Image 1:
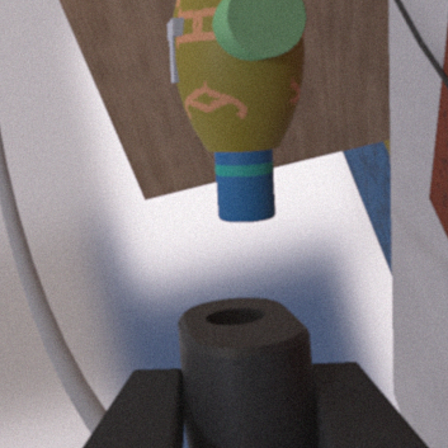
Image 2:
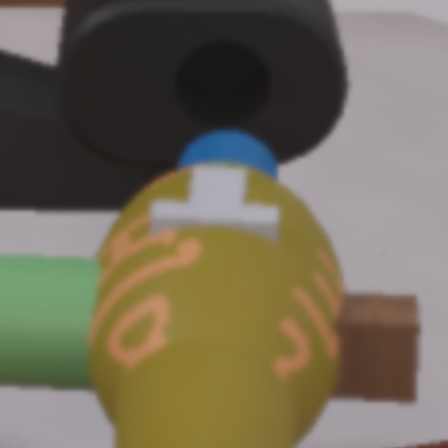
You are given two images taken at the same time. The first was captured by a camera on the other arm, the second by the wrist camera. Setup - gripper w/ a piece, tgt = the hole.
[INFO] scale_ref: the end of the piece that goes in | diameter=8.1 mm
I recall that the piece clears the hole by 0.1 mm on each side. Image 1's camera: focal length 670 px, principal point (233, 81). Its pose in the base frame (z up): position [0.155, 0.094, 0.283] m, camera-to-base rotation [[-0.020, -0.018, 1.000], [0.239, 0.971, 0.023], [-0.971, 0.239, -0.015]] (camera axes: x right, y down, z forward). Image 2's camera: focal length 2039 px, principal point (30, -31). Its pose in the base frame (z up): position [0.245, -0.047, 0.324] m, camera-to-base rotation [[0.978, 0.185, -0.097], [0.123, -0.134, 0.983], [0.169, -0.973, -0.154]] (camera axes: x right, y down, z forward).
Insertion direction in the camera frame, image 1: [0.08, 0.99, -0.07]
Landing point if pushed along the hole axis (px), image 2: (223, 114)
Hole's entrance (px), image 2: (222, 85)
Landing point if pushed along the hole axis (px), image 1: (254, 313)
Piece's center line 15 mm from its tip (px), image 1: (241, 109)
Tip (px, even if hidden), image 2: (228, 175)
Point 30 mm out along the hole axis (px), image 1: (218, 97)
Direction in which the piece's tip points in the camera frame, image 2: [0.13, -0.32, 0.94]
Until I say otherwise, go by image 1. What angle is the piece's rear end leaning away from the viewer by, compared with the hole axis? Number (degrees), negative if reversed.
-4
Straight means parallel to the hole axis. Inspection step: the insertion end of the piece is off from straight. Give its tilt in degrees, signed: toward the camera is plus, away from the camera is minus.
-4°
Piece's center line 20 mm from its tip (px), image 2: (217, 290)
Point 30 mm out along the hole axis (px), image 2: (235, 234)
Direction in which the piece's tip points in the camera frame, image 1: [0.05, 1.00, 0.00]
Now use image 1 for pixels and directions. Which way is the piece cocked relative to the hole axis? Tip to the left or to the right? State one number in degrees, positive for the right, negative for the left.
-1
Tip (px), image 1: (247, 217)
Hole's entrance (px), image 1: (235, 316)
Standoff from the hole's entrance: 13 mm
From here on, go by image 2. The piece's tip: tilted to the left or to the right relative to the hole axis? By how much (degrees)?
Right, 4°
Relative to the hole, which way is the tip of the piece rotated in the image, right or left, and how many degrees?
Right, 4 degrees
